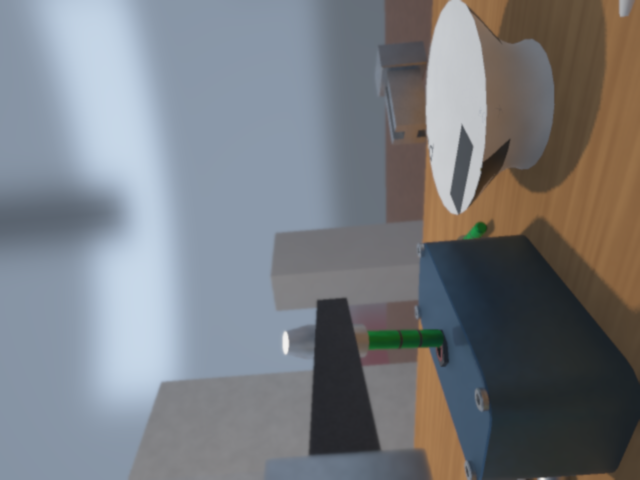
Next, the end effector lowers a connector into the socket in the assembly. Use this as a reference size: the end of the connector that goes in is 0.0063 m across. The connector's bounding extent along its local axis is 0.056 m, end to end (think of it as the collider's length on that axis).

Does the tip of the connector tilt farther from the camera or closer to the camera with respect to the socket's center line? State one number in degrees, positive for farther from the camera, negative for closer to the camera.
+20.5
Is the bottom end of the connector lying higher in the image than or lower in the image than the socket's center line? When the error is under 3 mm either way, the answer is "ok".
Higher
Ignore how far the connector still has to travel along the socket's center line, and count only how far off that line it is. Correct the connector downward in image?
Yes
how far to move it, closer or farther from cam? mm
farther, 15.8 mm
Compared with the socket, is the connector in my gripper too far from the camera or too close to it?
It's too close to the camera.
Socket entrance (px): (438, 348)
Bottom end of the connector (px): (440, 338)
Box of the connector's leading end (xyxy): [436, 331, 443, 344]
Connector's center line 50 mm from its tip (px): (304, 342)
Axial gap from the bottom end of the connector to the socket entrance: 2.4 mm
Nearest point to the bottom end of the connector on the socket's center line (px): (432, 349)
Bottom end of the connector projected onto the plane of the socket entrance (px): (447, 337)
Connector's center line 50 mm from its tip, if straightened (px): (298, 349)
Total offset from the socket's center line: 16.3 mm
